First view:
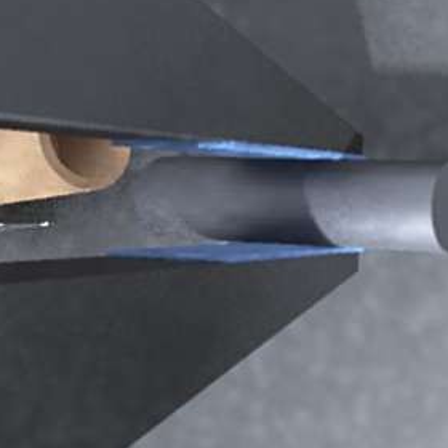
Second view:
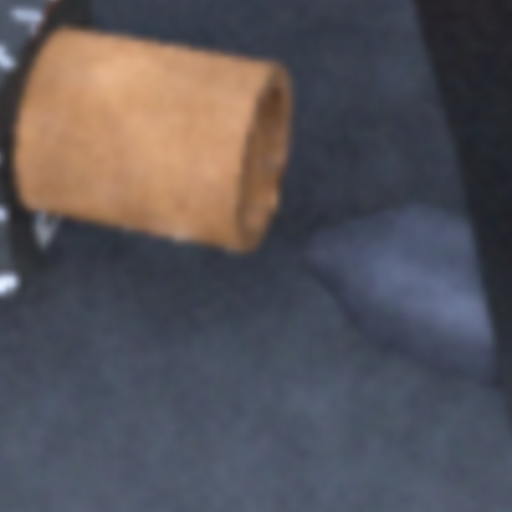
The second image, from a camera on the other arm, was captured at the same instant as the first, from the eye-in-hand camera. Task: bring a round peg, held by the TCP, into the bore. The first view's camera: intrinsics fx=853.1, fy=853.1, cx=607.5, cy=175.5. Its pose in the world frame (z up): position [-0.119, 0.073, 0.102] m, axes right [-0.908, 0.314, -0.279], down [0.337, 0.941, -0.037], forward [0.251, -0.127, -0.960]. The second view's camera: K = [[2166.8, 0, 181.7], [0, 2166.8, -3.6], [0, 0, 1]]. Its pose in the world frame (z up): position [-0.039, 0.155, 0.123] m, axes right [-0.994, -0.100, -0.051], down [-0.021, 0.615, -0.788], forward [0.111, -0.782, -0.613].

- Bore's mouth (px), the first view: (86, 137)
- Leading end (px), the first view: (127, 196)
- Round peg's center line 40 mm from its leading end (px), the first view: (394, 204)
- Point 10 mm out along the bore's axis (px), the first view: (145, 127)
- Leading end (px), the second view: (313, 249)
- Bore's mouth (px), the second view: (264, 158)
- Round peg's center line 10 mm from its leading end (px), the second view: (441, 290)
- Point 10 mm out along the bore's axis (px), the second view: (390, 181)
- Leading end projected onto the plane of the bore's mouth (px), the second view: (230, 233)
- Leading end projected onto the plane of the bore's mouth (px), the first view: (89, 201)

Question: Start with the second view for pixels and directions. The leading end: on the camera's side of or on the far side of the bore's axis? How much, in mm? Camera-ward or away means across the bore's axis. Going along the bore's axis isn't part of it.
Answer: Camera's side, 6.5 mm

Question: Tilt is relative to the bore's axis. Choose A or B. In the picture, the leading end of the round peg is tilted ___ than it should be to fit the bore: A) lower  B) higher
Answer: B

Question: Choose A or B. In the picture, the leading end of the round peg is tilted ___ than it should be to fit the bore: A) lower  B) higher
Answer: B

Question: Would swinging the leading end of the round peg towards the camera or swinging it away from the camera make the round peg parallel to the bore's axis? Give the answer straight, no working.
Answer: Towards
